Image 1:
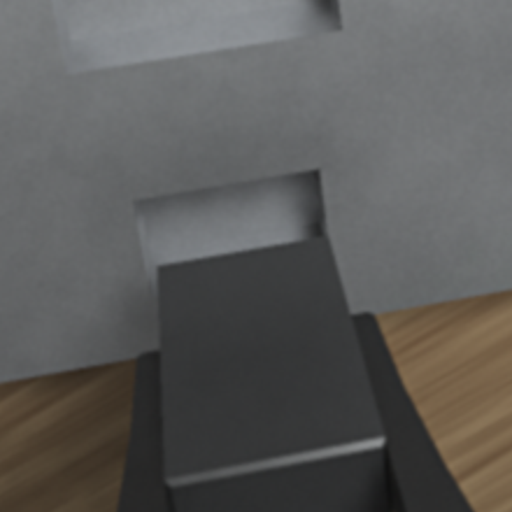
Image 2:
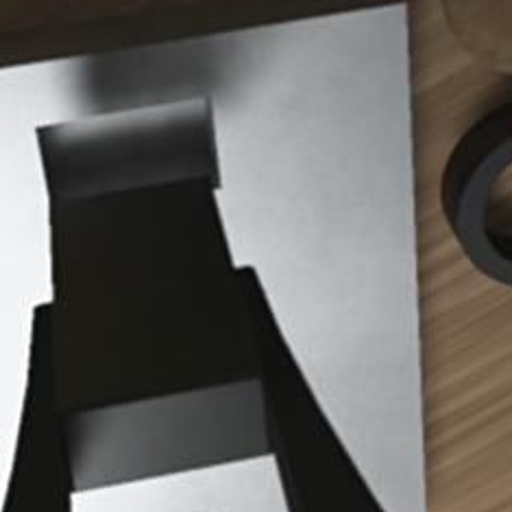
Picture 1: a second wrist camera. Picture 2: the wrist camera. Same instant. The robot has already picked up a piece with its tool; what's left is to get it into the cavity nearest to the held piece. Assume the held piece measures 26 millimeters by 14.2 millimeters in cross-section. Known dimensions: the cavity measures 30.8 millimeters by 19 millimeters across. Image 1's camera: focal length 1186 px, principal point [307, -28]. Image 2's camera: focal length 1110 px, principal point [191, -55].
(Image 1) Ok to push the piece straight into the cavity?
Yes. It's lined up and straight, so slide it straight in.
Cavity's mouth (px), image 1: [234, 233]
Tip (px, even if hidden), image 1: [249, 287]
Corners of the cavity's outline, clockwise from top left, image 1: [132, 200], [319, 168], [331, 264], [151, 297]
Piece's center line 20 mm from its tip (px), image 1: [262, 374]
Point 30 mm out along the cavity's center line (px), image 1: [251, 351]
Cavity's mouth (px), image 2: [130, 158]
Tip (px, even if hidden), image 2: [134, 222]
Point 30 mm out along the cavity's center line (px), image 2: [148, 267]
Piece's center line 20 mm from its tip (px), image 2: [147, 306]
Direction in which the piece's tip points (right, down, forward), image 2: [-0.14, -0.38, 0.92]
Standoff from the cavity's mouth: 17 mm
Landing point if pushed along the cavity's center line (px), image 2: [125, 165]
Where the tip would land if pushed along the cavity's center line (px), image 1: [239, 226]
